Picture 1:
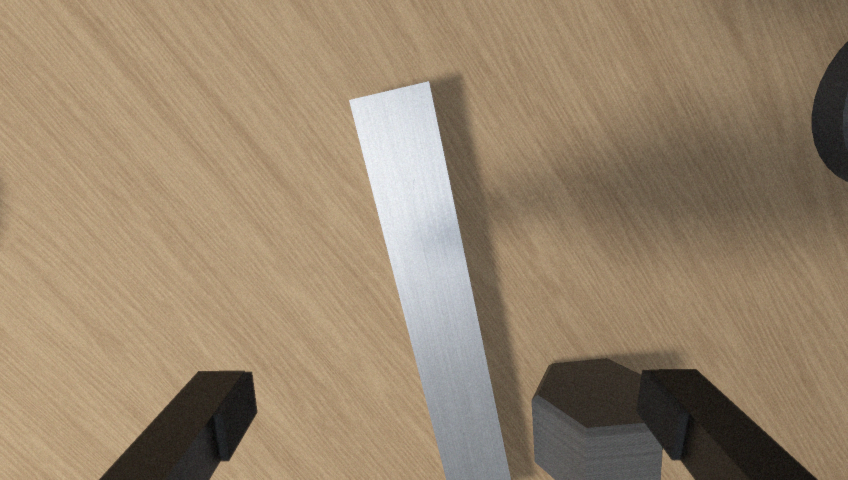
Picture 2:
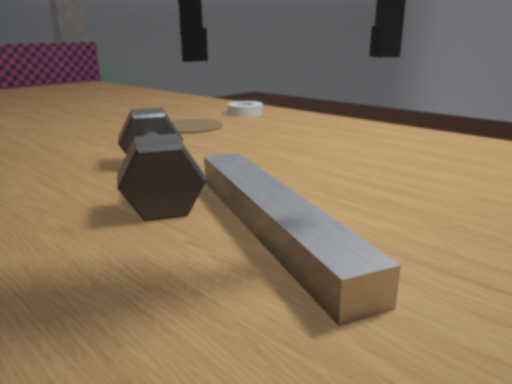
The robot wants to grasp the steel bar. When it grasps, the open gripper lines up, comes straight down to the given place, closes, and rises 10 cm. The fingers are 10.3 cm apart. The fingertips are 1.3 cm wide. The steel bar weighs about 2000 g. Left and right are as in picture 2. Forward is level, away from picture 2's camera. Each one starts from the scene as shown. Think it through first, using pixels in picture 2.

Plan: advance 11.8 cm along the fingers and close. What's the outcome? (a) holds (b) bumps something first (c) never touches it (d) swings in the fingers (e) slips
Open fingertips: (215, 242) and (359, 229)
Their height above the table: 1.1 cm
Way in: clear.
The fingers overlap it by 1.7 cm from their tips.
Width at the pads: 3.9 cm
Once gripped, the pads press on it about 10° from head-on.
Weight: about 2000 g
Center of mass: (272, 211), 3.8 cm horizontally from the middle of where it's gripped
That's more twist than the pads can resist.
Answer: d

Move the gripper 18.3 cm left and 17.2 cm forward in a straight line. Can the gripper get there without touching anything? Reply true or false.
Path of the gripper's tip: (293, 58) to (92, 50)
Height above the table: 12.9 cm to 12.9 cm
Nothing is in the way.
Answer: true
